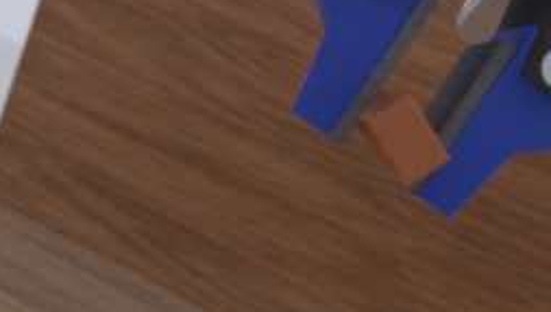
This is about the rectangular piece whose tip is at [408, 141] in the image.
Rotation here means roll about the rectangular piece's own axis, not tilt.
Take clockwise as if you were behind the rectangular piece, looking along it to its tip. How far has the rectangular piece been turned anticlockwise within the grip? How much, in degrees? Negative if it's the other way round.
23.2

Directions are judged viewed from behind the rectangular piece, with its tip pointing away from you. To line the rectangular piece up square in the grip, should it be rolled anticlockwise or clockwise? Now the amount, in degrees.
23.2° clockwise

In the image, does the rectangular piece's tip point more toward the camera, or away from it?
toward
